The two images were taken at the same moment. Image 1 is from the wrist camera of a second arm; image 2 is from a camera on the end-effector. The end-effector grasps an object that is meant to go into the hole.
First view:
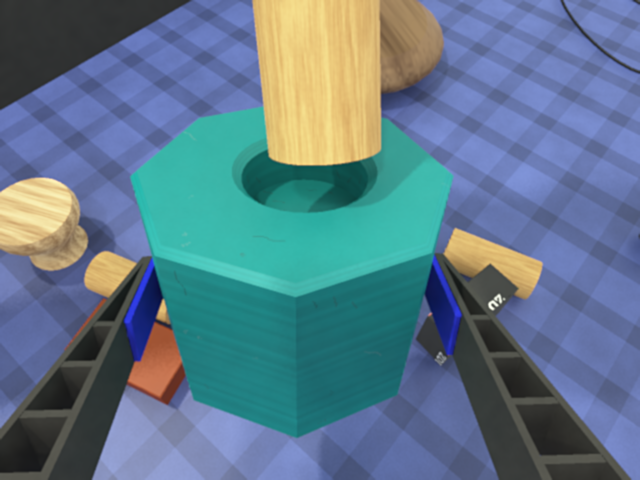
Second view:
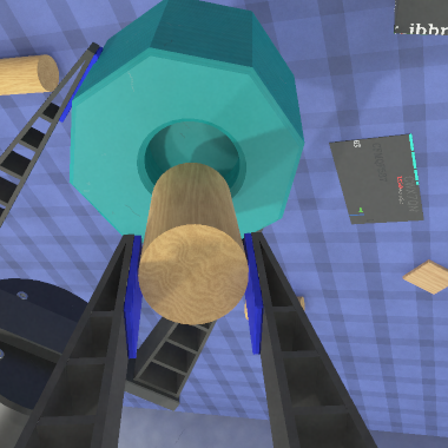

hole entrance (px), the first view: (305, 168)
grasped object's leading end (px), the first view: (324, 149)
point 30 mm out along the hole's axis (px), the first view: (306, 35)
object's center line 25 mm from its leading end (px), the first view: (317, 21)
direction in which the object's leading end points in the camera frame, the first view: [0.06, 0.91, 0.41]
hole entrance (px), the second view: (191, 167)
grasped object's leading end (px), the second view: (191, 200)
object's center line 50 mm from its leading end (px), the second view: (193, 271)
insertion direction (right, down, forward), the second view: [0.02, -0.57, 0.82]
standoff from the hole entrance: 8.1 mm
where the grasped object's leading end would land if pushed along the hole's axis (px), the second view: (193, 186)
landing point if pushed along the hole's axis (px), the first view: (323, 181)
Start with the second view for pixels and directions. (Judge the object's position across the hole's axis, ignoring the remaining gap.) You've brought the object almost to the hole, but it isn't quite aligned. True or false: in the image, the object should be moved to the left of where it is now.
True
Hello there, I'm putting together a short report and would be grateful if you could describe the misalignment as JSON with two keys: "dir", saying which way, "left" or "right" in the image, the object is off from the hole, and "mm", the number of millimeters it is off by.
{"dir": "right", "mm": 1.5}
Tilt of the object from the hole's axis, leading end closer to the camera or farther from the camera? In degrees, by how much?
farther, 18°
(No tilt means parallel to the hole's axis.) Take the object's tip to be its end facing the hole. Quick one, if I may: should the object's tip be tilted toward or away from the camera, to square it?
Toward
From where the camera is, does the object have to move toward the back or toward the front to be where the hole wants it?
front
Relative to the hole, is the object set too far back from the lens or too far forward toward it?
Too far back from the lens, 6.6 mm.
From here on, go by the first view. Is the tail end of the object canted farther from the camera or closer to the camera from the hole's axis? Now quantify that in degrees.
farther, 17°
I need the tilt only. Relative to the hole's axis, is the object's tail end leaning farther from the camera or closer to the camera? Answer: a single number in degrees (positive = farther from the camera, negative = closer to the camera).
17
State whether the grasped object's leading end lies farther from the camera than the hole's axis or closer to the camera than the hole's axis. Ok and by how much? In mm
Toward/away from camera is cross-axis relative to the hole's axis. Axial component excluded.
closer, 5.2 mm
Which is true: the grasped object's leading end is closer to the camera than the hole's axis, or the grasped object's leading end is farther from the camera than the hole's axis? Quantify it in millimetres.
closer, 5.2 mm
